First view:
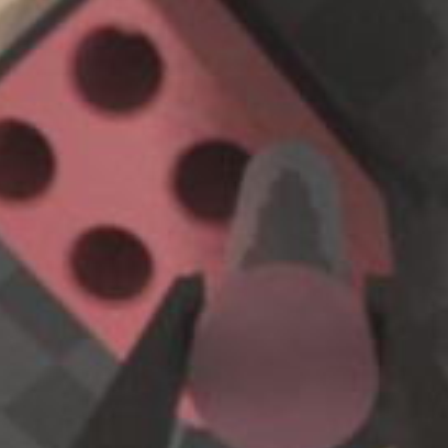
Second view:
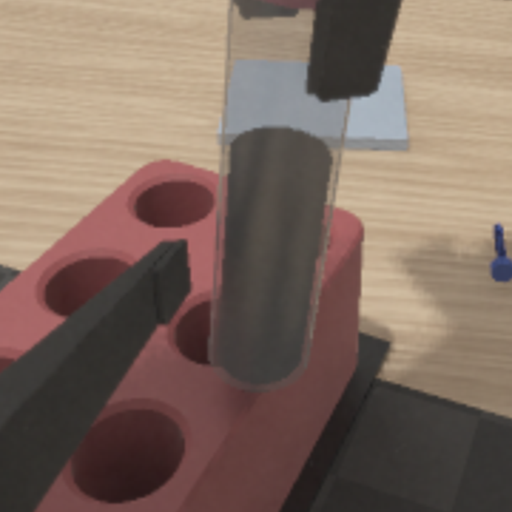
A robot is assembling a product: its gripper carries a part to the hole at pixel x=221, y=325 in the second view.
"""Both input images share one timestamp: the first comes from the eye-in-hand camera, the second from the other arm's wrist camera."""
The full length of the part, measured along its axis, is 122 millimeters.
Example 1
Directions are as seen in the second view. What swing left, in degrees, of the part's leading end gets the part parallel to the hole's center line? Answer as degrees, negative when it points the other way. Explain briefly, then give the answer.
Leading end at [259, 355]
50 mm back along its center line: [275, 213]
If it were straight, that would be at [250, 216]
The difference has a component of 25.3 px right
At about 4.31 px/mm, that's 25.3 / 4.31 = 5.9 mm
Its tail end leans asin(5.9 / 50) = 7° that way, so its leading end points left
=> -7
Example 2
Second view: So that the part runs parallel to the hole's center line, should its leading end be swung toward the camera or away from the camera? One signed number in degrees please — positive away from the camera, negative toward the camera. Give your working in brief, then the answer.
If it were straight, the part would be seen about 41° from end-on
It's seen about 42° from end-on
Its tail end leans 42 - 41 = 1° away from the camera, so its leading end points toward the camera
=> +1
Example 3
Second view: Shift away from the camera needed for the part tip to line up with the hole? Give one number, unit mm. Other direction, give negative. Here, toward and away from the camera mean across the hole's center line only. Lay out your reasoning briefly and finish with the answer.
The second view: leading end at [259, 355], hole at [221, 325]
The first view: leading end at [289, 185], hole at [216, 184]
Let g be the gap along the axis, d the offset away from the second view's camera, and s the offset to the right in the second view
s ≈ 9.7 mm
In the second view it looks -9.6 mm out along the axis: 0.68 g + 0.73 d - 0.02 s = -9.6
In the first view it looks 20.2 mm across the axis (right is positive): -1.0 d + 0.02 s = 20.2
Solving: g = 7.6 mm, d = -20.0 mm
=> +20.0
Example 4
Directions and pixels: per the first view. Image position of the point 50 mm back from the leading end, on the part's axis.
[287, 240]
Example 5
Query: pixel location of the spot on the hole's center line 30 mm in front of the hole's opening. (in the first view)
[205, 225]
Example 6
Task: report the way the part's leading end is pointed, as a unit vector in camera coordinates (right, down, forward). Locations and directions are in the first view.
[0.00, -0.31, 0.95]
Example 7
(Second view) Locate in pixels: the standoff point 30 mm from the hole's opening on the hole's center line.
[213, 250]
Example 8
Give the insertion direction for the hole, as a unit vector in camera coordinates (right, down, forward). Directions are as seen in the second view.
[-0.09, 0.78, 0.62]
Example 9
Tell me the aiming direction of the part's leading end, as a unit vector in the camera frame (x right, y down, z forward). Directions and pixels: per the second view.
[-0.20, 0.79, 0.57]
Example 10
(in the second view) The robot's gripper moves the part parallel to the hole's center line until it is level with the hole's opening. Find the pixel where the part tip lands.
[260, 373]
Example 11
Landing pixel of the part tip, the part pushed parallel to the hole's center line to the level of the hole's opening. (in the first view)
[290, 175]
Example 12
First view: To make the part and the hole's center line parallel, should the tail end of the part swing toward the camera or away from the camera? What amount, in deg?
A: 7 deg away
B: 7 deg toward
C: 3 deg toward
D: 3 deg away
A
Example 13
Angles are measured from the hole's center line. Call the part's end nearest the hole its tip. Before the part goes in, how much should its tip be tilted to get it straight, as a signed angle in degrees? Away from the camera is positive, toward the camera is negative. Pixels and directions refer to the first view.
-7°
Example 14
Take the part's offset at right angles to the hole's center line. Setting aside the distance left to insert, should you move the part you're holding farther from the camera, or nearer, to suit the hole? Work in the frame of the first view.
Farther
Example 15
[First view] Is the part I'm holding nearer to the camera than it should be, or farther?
It's nearer than it should be.
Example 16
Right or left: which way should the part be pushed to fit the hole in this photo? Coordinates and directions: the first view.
It should be pushed to the left.
